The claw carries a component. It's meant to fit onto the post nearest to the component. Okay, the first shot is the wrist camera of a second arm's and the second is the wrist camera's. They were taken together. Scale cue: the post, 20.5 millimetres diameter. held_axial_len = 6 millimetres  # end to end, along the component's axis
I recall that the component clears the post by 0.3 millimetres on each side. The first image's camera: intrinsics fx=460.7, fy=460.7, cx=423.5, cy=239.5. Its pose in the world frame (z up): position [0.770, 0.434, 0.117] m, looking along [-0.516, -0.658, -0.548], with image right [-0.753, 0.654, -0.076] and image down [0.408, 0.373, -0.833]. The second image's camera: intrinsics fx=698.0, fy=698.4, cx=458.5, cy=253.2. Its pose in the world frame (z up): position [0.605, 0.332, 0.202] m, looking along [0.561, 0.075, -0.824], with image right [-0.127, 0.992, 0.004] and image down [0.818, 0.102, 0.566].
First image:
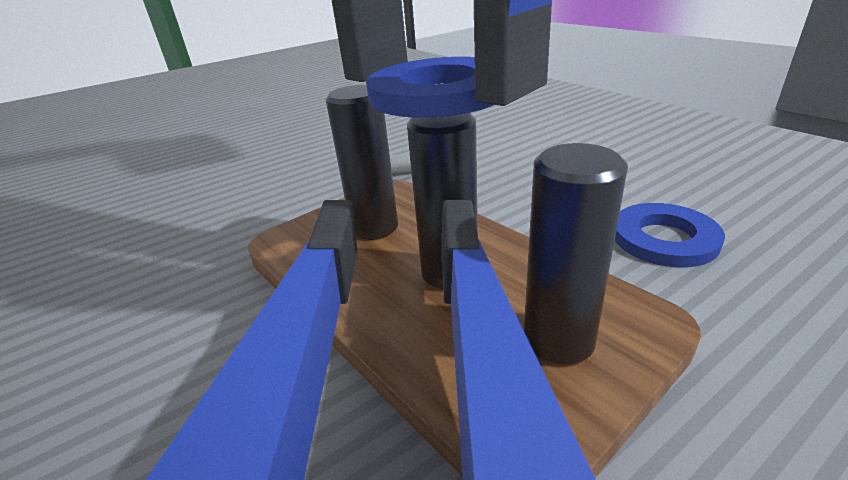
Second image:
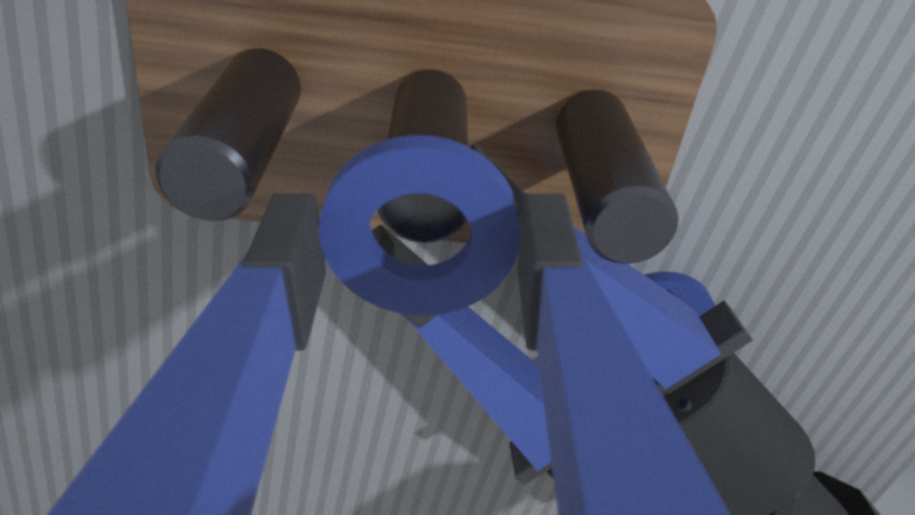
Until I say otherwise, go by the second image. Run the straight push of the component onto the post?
Yes. It's lined up and straight, so guide it straight on.
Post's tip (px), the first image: [441, 117]
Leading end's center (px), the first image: [439, 93]
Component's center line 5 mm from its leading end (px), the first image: [438, 75]
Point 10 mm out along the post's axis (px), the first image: [439, 82]
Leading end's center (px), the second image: [421, 223]
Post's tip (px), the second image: [423, 207]
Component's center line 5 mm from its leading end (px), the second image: [420, 237]
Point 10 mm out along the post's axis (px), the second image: [421, 232]
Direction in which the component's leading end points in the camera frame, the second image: [0.00, -0.57, 0.82]
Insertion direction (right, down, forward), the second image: [0.00, -0.57, 0.82]
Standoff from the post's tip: 6.8 mm
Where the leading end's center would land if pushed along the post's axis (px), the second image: [422, 207]
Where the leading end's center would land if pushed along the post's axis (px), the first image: [440, 117]
